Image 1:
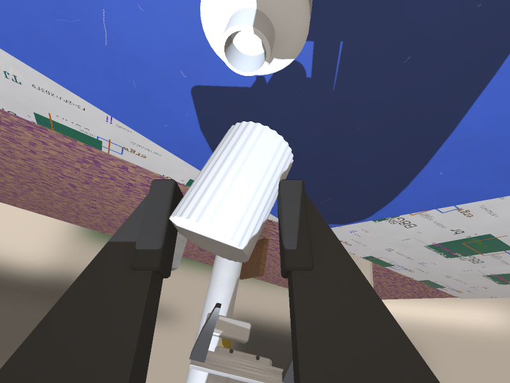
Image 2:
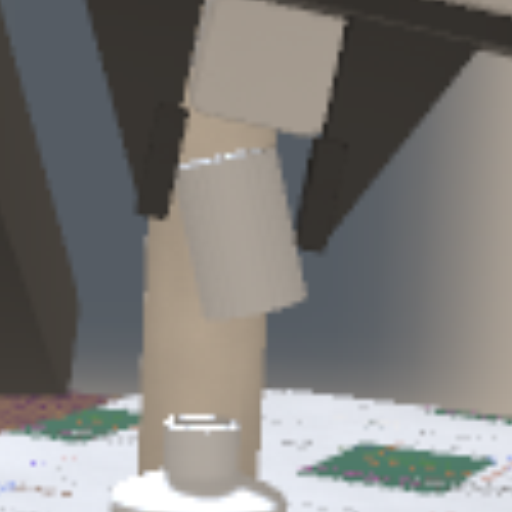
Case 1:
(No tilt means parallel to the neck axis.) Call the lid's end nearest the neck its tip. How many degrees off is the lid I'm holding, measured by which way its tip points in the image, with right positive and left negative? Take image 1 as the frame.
14°
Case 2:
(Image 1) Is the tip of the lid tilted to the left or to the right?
The tip is tilted to the right.
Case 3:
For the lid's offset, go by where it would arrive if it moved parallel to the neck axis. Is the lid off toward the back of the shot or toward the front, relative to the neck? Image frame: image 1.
Toward the back
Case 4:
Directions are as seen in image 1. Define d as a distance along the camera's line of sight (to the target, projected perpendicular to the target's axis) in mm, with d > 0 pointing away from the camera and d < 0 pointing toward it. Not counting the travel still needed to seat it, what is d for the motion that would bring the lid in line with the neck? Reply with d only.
-11
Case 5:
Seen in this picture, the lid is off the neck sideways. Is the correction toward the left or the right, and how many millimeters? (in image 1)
Toward the left, 11 mm
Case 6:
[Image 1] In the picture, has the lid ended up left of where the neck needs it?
No
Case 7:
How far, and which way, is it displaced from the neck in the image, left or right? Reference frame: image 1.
11 mm right
